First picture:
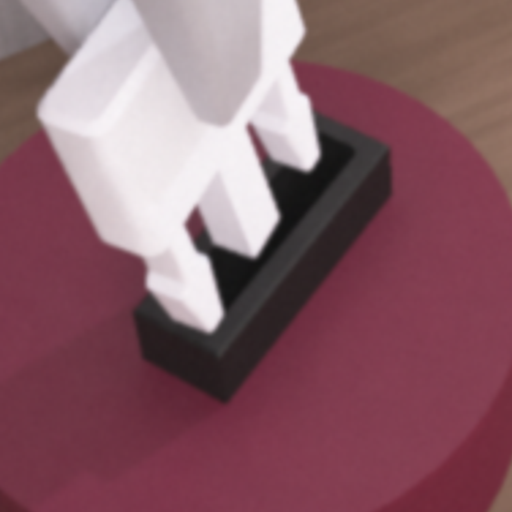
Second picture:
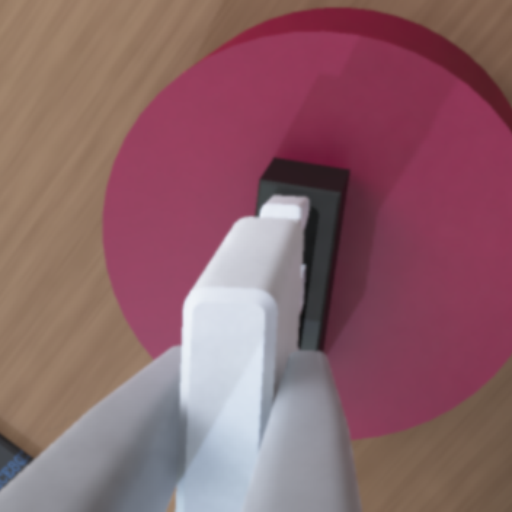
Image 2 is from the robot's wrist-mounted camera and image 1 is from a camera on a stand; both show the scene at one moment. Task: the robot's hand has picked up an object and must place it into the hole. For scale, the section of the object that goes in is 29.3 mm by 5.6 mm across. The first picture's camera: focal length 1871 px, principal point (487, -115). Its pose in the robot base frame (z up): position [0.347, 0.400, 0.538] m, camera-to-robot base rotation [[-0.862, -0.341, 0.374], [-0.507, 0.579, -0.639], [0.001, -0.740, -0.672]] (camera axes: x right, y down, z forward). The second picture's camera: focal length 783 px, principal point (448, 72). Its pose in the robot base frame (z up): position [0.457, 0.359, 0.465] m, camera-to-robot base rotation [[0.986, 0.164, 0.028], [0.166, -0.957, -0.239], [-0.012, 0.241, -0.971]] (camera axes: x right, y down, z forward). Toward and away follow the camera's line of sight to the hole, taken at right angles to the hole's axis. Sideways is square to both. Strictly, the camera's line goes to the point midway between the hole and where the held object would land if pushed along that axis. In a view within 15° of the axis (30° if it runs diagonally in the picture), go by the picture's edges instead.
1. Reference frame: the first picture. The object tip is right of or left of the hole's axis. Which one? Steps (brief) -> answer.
Tip at (247, 232), hole at (266, 223)
Gap along the axis ≈ 2.1 mm
Pushed straight in, it lands at (249, 243)
Its miss has a component of 19.8 px left
Scale that way ≈ 8.42 px/mm
Offset = 19.8 / 8.42 = 2.4 mm
So: Left
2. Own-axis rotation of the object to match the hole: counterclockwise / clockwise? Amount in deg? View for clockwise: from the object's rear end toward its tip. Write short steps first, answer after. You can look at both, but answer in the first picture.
Across its tip, its midline runs from (190, 325) to (300, 145)
Matched to the hole, that would run from (182, 321) to (308, 148)
So it's rolled about 5° counterclockwise
So: Clockwise, 5°
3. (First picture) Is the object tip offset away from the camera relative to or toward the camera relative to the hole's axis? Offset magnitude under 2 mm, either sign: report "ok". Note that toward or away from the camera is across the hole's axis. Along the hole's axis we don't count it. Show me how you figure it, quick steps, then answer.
The first picture: tip at (247, 232), hole at (266, 223)
The second picture: tip at (285, 281), hole at (285, 295)
Let g be the gap along the axis, d the offset away from the first picture's camera, and s the offset to the right in the first picture
s ≈ -2.3 mm
In the first picture it looks -0.7 mm out along the axis: 0.62 g + 0.79 d + 0.01 s = -0.7
In the second picture it looks -0.7 mm across the axis (right is positive): 0.82 d - 0.57 s = -0.7
Solving: g = 2.0 mm, d = -2.5 mm
So: Toward
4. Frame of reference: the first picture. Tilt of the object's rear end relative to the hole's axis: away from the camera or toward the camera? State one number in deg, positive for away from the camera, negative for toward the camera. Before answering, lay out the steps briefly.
If it were straight, the object would be seen about 38° from end-on
It's seen about 35° from end-on
Its rear end leans 38 - 35 = 3° toward the camera, so its tip points away from the camera
So: -3
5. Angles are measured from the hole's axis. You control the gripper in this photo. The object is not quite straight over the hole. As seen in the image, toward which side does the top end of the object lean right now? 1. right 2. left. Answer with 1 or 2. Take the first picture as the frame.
2
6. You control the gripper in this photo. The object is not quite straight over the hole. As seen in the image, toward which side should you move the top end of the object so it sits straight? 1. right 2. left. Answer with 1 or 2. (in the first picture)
1
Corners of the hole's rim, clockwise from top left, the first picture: (314, 128), (359, 149), (213, 328), (165, 302)
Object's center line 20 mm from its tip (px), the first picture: (208, 135)
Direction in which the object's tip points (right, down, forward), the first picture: [0.12, 0.67, 0.73]
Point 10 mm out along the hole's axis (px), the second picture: (270, 331)
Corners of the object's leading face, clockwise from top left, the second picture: (271, 195), (309, 197), (299, 365), (262, 364)
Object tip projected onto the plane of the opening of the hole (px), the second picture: (288, 274)
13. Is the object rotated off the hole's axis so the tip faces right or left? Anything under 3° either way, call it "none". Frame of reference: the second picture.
none
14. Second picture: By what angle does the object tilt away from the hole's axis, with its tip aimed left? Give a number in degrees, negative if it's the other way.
1
